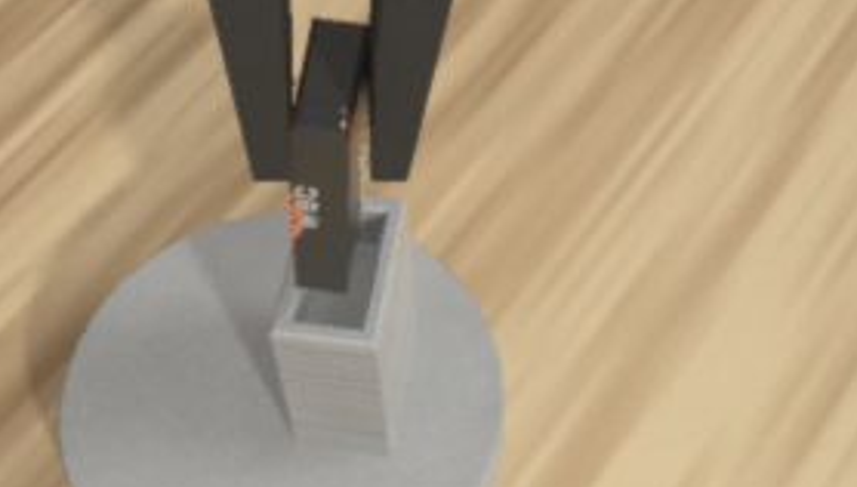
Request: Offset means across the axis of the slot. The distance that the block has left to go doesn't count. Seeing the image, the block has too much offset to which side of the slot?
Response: The left
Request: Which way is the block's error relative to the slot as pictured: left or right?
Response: Left
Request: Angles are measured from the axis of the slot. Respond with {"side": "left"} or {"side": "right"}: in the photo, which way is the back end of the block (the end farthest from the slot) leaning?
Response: {"side": "right"}
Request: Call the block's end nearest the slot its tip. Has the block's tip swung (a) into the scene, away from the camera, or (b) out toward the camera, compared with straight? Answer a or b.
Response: a
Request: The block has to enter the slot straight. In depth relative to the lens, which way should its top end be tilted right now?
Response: Away from the lens
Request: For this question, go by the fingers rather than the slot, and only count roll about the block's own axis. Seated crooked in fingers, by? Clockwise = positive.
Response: +8.9°
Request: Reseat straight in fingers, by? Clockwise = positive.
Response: -8.9°
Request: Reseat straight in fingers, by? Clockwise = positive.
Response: -8.9°
